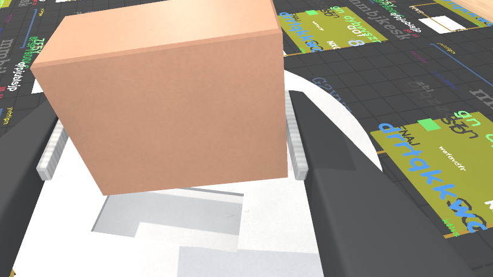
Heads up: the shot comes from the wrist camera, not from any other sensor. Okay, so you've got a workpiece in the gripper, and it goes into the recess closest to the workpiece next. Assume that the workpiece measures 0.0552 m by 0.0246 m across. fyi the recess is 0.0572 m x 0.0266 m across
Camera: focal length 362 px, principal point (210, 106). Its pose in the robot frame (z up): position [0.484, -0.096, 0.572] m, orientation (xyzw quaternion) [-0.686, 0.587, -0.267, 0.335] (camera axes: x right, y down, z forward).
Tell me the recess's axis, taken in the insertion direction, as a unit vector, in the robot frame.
[0.00, 0.00, -1.00]
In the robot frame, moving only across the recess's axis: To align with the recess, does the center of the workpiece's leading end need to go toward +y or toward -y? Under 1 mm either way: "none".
+y
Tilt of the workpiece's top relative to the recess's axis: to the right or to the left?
left
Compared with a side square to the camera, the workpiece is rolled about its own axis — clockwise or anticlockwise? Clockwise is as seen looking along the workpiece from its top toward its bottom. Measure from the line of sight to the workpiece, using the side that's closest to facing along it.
clockwise
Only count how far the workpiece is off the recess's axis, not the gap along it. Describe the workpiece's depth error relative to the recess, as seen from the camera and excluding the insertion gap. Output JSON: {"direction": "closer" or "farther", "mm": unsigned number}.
{"direction": "closer", "mm": 8.9}
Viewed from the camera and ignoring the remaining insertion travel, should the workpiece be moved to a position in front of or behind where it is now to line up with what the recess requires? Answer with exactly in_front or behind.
behind
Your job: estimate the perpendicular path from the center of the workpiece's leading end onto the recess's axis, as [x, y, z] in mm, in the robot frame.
[4.9, 13.4, 0.0]
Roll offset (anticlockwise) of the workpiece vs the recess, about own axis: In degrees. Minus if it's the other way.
9.4
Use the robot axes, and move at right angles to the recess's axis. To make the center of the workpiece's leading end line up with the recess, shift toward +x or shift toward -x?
+x
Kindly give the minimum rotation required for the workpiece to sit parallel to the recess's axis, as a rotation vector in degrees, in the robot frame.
[7, 2, 0]
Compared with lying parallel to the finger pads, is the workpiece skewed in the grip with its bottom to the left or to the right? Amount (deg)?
right, 9.2°
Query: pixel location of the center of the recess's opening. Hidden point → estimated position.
(170, 211)
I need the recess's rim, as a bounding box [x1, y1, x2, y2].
[90, 178, 243, 252]
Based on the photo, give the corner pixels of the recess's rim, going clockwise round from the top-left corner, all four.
(115, 178), (243, 193), (236, 252), (90, 231)
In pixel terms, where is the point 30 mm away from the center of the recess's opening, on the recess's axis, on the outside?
(162, 161)
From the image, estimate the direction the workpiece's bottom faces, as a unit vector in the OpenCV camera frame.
[0.16, 0.76, 0.63]
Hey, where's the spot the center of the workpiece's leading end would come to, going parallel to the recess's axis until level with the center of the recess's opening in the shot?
(200, 226)
